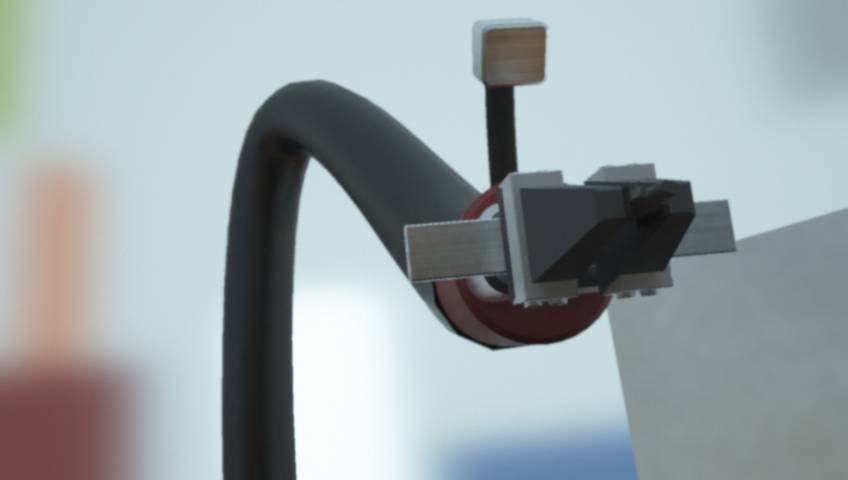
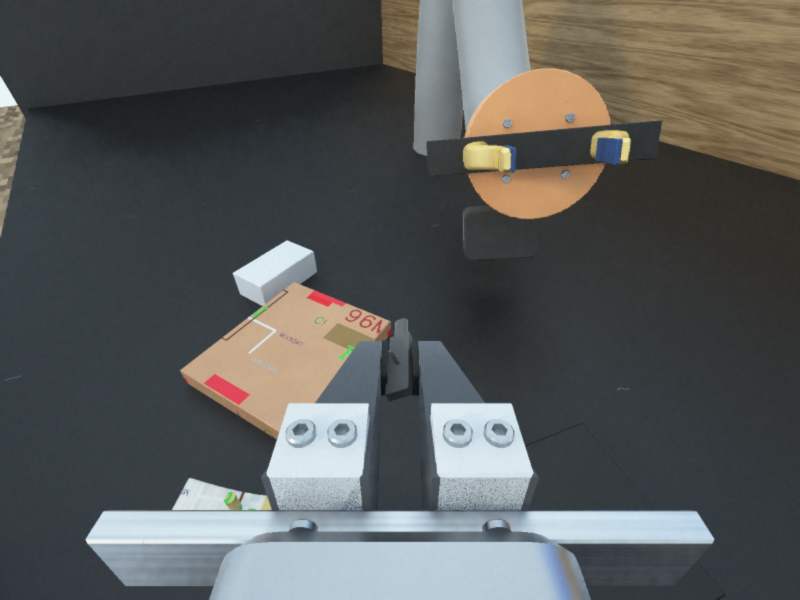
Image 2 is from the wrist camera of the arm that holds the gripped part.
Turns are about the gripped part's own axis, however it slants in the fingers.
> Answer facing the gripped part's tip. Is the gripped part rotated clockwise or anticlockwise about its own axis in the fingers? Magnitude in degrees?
Clockwise, 24°
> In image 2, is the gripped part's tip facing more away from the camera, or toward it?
Away
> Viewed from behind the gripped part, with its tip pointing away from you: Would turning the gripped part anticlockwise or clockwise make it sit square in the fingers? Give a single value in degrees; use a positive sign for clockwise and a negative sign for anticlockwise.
+24
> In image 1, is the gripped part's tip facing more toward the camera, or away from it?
Toward
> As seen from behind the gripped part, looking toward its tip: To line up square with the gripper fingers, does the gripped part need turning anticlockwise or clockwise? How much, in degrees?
Clockwise, 24°
